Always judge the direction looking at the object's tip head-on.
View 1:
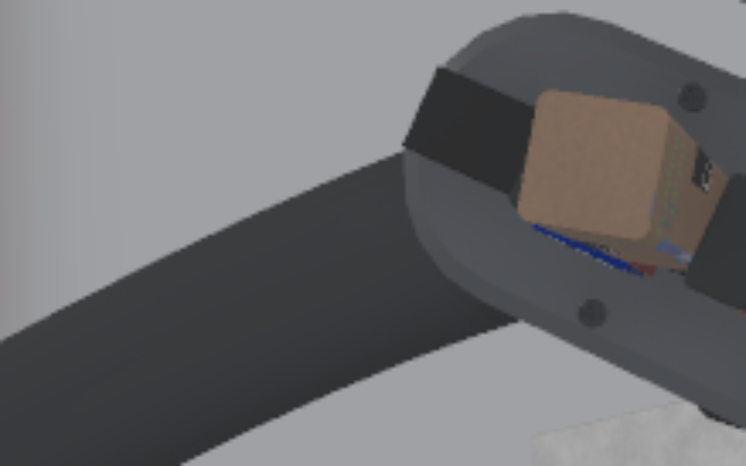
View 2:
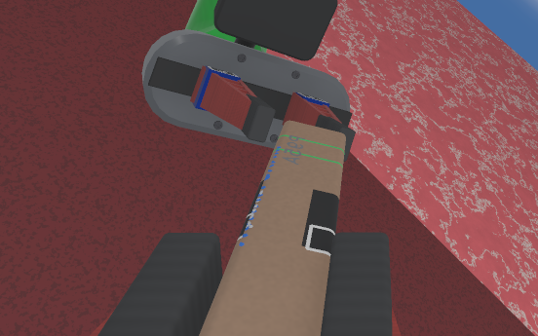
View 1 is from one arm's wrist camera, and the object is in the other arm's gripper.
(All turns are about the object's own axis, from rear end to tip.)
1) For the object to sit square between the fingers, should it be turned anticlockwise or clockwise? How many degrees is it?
14.8° clockwise

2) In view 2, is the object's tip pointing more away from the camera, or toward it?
Away
